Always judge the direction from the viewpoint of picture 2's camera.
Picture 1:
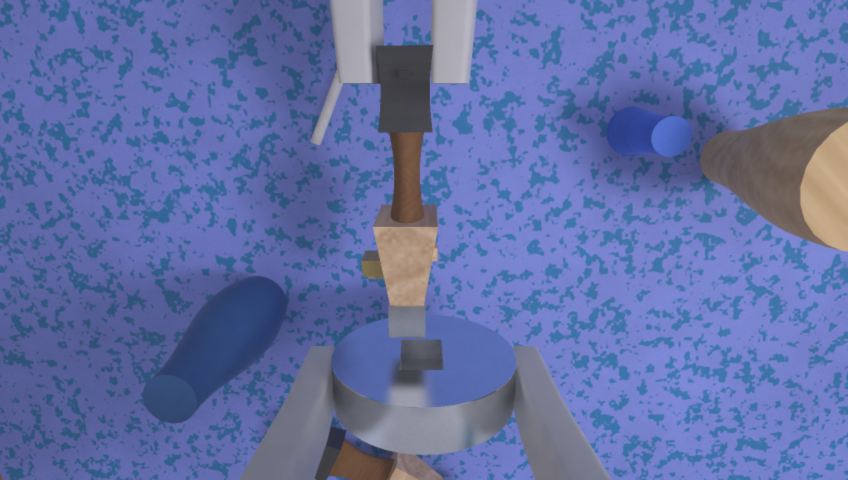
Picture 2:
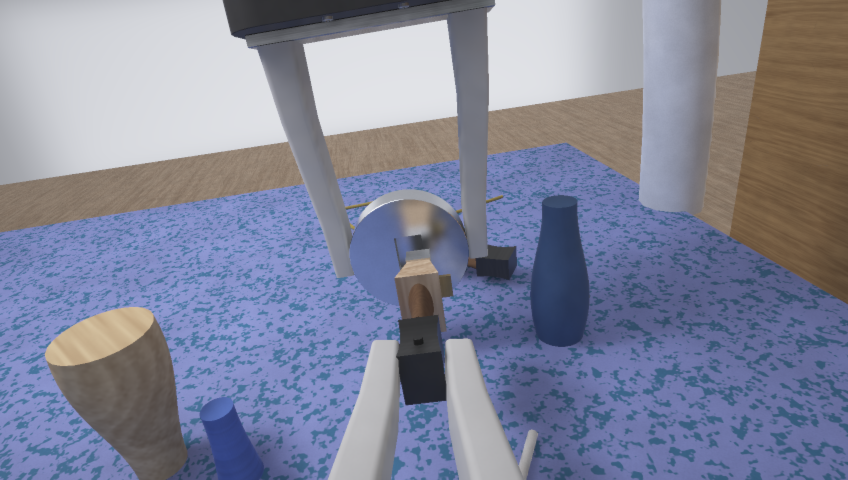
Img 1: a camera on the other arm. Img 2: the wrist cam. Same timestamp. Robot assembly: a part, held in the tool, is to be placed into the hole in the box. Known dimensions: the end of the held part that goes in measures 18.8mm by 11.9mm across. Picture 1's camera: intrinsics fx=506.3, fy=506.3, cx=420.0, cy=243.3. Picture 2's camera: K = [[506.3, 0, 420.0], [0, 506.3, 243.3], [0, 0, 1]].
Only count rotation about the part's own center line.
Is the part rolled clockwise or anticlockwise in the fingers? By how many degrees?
8 degrees anticlockwise
